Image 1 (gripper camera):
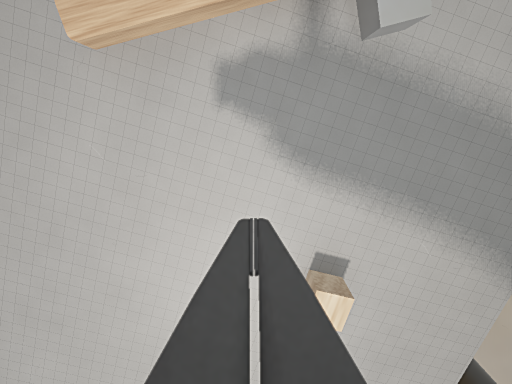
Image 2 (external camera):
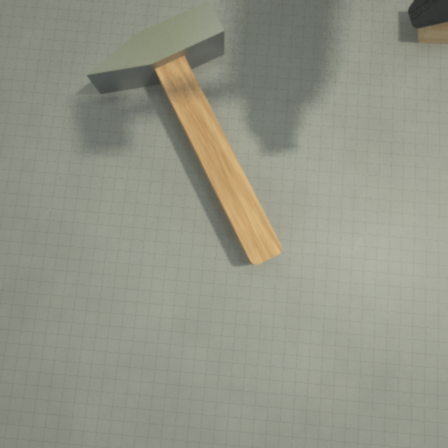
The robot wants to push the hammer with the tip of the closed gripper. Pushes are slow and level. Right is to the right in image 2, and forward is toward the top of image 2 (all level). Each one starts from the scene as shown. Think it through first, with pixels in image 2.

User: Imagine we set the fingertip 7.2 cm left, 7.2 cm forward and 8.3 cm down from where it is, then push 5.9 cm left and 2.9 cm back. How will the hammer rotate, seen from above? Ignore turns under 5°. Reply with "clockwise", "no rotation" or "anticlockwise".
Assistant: Center of mass: (172, 61)
Path: (260, 16) to (189, 48)
Looking along the push, its line passes 0.1 cm left of the center of mass.
That leaves almost no lever to turn it.
Answer: no rotation

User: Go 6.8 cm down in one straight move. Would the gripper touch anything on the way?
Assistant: Path of the gripper's tip: (411, 19) to (359, 86)
Height above the table: 10.5 cm to 3.7 cm
Nothing is in the way.
Answer: No.
